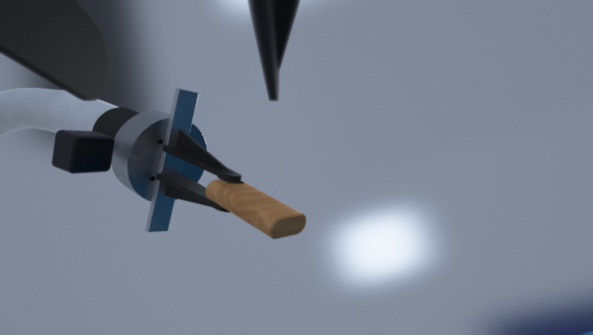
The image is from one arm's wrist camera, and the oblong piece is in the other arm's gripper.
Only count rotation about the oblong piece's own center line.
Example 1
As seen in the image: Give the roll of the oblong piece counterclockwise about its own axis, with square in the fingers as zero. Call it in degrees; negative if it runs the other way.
+6

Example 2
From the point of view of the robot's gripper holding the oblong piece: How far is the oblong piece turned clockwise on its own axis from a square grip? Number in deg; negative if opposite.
+6
